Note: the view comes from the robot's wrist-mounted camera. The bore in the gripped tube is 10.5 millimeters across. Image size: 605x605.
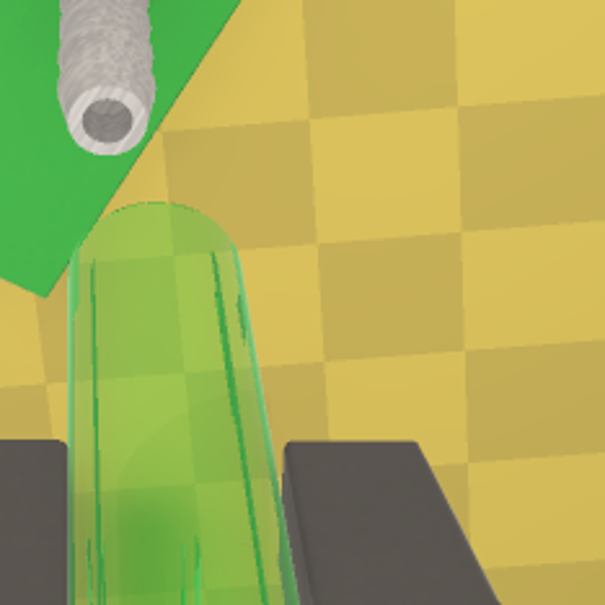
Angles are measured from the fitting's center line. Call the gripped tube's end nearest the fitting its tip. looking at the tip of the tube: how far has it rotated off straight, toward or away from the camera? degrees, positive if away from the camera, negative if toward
+2°

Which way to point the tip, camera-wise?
Toward the camera.

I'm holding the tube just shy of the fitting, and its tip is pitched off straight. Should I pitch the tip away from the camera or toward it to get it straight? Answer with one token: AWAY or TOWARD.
TOWARD

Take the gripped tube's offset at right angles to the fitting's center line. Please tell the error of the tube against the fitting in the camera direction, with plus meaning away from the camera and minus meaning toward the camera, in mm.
-2 mm

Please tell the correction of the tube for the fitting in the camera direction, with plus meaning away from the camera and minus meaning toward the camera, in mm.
+2 mm

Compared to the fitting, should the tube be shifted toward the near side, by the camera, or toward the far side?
Toward the far side, 2 mm.

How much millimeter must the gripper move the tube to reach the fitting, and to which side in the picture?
4 mm to the left

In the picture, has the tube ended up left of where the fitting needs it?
No
